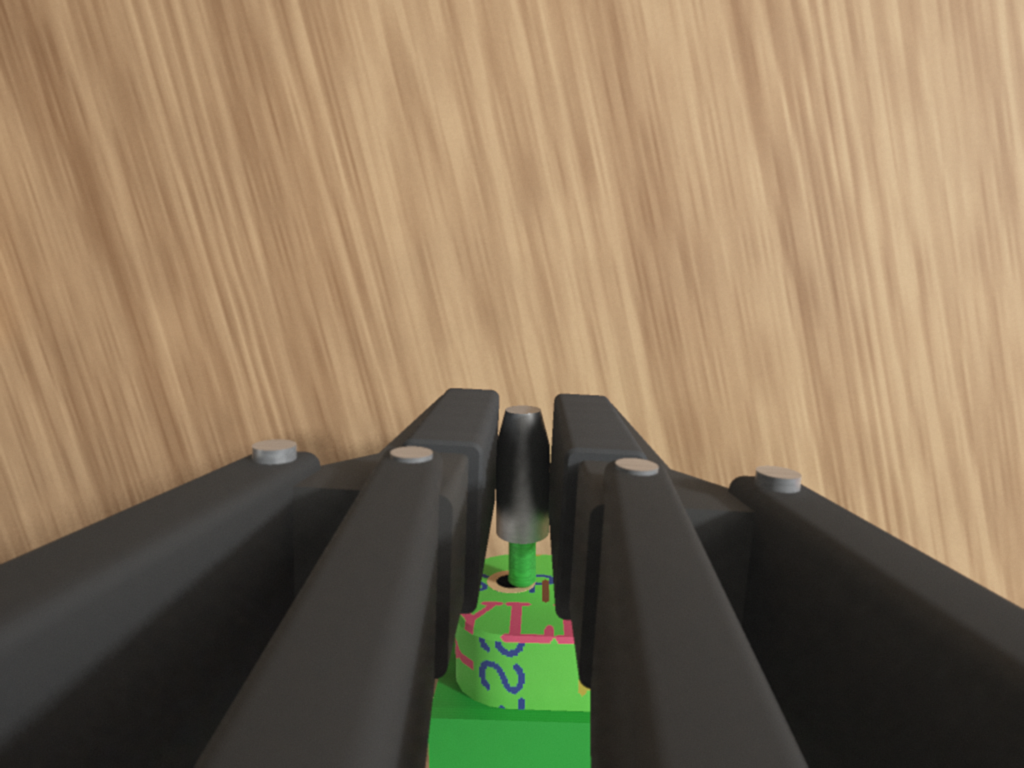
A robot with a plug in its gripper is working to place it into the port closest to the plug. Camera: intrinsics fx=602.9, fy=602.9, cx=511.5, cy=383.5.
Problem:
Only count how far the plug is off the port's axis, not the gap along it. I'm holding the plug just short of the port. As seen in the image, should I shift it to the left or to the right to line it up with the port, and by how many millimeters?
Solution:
To the left, 2.2 mm

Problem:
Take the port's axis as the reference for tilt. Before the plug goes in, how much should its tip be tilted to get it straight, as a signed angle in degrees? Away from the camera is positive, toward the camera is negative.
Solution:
-3°

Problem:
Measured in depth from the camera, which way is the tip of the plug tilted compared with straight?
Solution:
Away from the camera

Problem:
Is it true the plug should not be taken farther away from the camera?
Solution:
No

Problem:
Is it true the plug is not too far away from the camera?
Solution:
Yes

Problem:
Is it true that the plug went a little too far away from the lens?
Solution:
No
